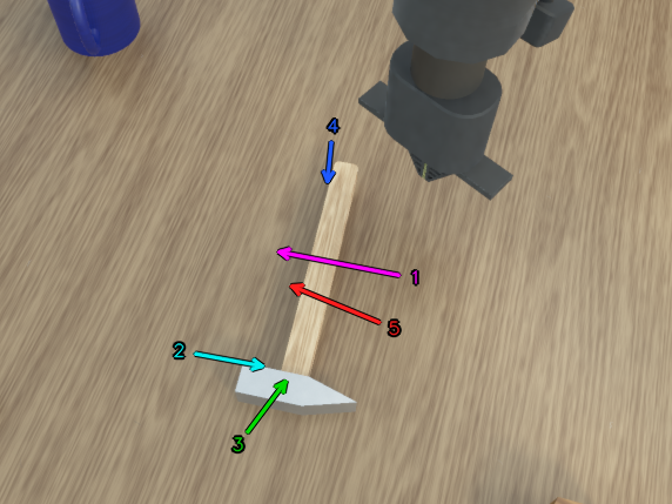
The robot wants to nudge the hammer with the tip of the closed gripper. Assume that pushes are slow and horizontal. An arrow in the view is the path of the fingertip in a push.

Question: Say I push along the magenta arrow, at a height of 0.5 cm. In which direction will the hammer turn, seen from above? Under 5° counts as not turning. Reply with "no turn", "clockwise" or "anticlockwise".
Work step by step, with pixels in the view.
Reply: The push goes from (398, 275) to (279, 251).
In the view, it goes mostly left.
The center of mass is at (291, 374).
The push's line passes above the center of mass.
Pushing left, above the center of mass, turns it counterclockwise.
Answer: anticlockwise
